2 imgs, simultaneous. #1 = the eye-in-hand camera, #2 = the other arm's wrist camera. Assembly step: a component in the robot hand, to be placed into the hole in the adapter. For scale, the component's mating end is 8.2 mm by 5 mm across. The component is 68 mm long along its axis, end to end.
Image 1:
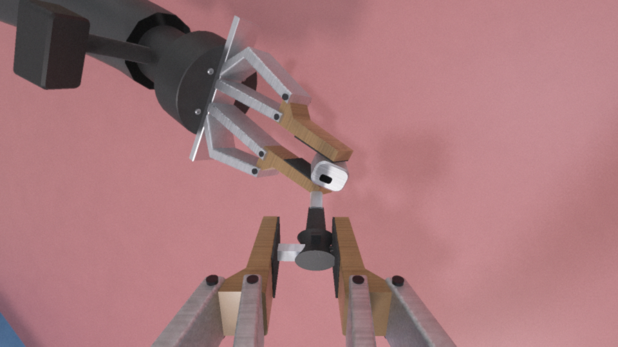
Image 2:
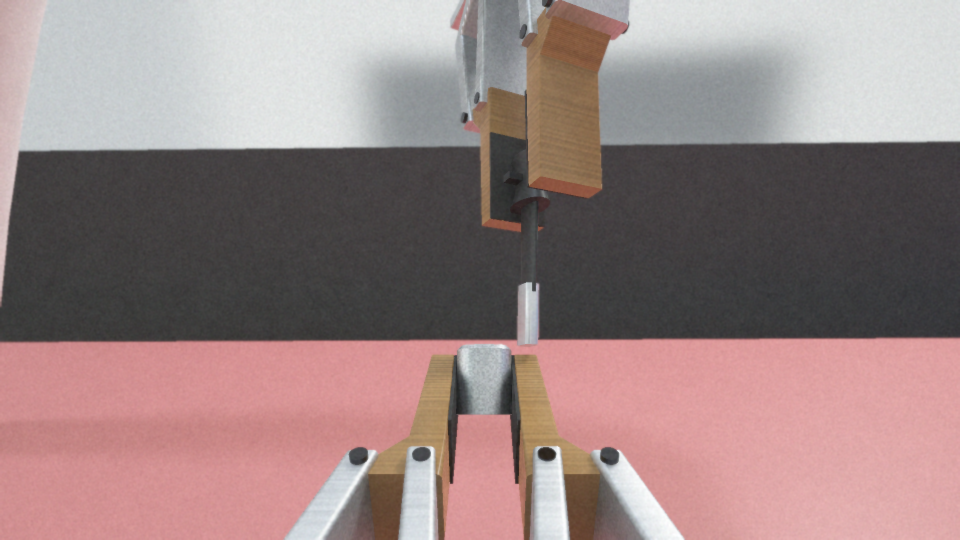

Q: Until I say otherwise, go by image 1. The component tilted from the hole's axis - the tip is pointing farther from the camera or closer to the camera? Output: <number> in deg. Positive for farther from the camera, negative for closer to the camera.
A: -1.3
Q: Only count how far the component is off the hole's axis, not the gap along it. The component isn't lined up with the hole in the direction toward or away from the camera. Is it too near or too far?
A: Too far
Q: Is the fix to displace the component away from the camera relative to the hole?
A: No
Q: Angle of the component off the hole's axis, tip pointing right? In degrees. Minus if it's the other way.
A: 1.9
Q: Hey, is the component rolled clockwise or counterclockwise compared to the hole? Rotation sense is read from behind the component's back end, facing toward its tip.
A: Counterclockwise
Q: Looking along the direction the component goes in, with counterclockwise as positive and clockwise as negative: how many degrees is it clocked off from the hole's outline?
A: 23.4°
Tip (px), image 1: (316, 194)
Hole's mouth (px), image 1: (325, 179)
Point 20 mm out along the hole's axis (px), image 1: (327, 192)
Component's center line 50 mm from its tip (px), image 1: (315, 238)
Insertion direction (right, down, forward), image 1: [-0.01, -0.41, 0.91]
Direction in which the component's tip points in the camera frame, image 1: [0.02, -0.43, 0.90]
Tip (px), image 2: (527, 345)
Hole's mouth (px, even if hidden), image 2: (490, 347)
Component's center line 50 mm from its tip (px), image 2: (529, 205)
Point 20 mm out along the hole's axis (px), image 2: (490, 289)
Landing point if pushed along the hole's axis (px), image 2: (527, 347)
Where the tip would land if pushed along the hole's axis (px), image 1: (316, 194)
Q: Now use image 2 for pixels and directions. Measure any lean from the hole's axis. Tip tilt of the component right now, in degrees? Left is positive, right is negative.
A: +2.1°
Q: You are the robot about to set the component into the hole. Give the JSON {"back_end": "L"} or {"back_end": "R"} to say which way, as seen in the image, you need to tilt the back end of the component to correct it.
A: {"back_end": "L"}
